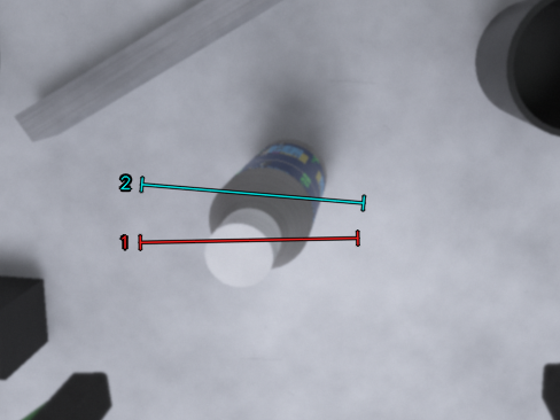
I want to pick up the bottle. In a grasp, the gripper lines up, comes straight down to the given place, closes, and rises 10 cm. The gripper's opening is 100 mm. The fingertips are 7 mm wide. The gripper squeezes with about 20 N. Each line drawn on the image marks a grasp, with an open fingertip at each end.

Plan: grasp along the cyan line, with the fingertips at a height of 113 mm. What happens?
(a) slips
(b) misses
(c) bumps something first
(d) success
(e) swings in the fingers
a
